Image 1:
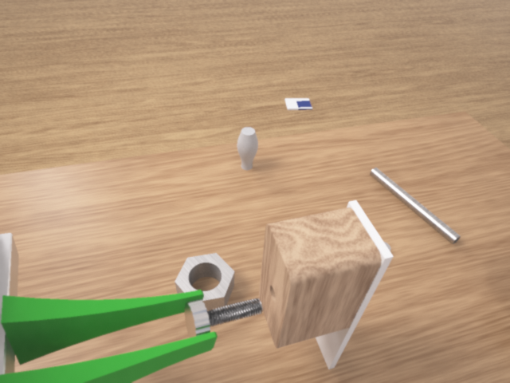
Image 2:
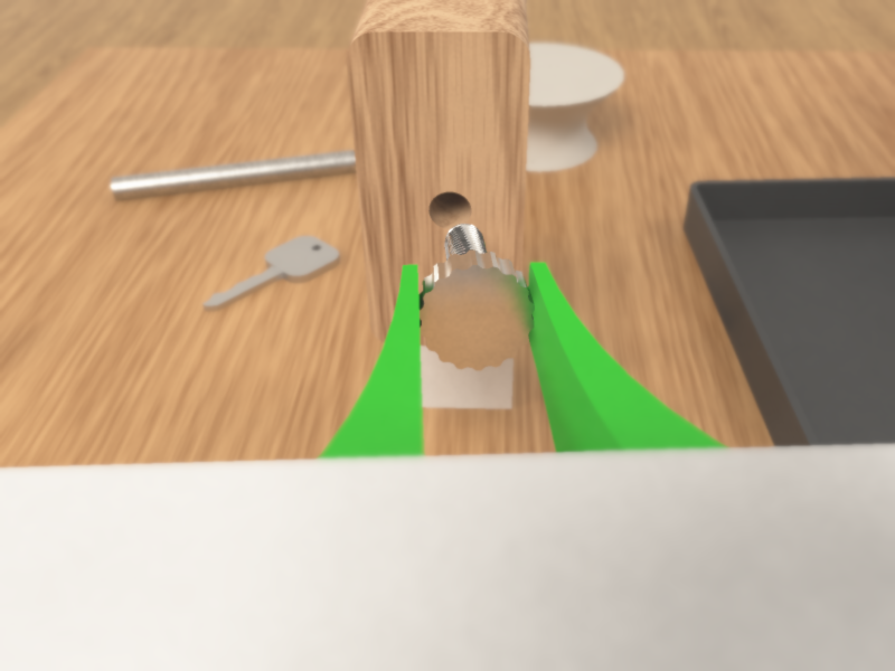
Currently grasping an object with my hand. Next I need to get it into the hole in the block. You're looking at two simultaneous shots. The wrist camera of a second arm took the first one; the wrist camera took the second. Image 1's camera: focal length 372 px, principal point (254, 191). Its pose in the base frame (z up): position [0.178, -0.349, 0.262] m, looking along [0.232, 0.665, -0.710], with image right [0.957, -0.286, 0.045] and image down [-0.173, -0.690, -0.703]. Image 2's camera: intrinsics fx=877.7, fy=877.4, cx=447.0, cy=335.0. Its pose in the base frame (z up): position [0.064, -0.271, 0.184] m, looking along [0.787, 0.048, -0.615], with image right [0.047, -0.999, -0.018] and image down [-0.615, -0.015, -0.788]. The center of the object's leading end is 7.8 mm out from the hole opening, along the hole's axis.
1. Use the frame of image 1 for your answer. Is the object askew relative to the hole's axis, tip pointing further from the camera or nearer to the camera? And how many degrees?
further, 12 deg
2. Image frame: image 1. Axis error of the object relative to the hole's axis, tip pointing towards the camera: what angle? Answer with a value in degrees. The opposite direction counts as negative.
-12
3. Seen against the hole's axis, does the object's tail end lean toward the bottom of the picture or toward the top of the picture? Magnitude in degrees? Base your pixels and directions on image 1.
0 deg
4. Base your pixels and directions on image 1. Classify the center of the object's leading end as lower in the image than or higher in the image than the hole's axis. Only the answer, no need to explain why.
lower
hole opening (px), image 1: (272, 294)
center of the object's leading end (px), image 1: (259, 305)
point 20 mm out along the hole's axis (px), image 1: (234, 303)
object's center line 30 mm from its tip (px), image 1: (201, 320)
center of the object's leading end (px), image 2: (464, 241)
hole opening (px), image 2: (450, 210)
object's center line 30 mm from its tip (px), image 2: (474, 305)
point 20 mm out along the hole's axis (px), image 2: (445, 264)
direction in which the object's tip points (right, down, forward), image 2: [-0.04, -0.45, 0.89]
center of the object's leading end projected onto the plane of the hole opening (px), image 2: (465, 221)
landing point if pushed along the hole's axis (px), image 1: (274, 302)
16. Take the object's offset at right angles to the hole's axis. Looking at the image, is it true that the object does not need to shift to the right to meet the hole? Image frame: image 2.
Yes
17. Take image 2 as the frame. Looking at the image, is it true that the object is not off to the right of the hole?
No
